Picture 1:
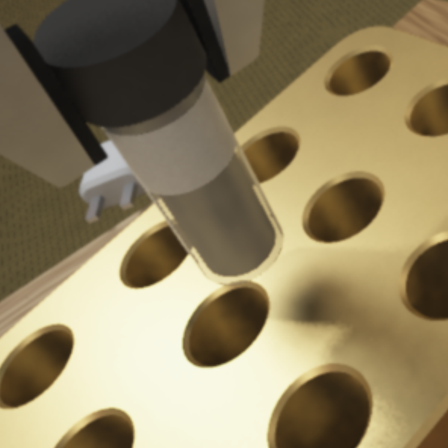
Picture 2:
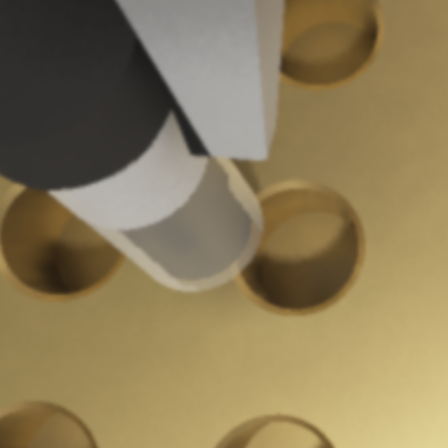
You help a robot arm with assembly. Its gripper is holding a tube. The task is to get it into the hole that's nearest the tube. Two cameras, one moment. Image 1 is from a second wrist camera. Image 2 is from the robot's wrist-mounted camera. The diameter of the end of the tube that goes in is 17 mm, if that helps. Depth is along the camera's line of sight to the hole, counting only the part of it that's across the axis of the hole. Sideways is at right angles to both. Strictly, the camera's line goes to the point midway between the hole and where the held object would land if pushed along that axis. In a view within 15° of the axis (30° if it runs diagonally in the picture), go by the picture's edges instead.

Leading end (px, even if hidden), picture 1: [242, 250]
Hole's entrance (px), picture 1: [225, 322]
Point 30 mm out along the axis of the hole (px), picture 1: [135, 232]
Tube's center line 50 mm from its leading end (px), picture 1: [128, 57]
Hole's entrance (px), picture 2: [296, 247]
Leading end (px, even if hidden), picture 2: [201, 231]
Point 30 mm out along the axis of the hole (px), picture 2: [266, 219]
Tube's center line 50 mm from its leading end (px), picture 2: [53, 72]
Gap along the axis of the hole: 0.011 m
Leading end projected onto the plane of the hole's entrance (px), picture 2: [215, 240]
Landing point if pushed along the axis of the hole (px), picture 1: [269, 280]
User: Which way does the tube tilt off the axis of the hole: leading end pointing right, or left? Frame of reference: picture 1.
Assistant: Left
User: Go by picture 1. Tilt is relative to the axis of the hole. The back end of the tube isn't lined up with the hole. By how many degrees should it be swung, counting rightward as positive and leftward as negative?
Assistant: -6°
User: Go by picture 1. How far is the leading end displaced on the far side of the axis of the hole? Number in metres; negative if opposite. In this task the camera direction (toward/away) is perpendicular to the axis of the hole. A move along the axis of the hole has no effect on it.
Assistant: 0.000
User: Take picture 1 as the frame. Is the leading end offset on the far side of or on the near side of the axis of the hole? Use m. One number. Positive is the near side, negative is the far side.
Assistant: 0.000
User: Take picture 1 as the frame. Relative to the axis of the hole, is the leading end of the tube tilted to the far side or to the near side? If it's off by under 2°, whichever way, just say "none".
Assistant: Far side
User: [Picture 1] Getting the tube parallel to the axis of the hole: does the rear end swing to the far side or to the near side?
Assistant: Far side
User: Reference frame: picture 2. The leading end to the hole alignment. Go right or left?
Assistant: Right
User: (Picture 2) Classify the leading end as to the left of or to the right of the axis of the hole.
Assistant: Left
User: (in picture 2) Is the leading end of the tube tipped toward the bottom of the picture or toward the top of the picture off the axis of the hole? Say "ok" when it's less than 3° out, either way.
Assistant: Down
